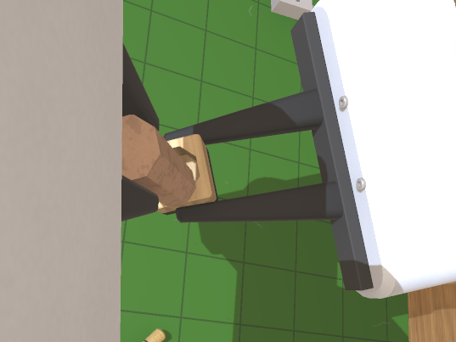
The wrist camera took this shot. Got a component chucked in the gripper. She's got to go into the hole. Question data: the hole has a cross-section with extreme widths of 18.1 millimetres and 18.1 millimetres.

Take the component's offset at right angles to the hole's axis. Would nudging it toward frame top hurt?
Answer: No
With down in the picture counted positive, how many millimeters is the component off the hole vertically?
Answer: 5.4 mm
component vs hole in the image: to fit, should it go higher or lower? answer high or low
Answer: high
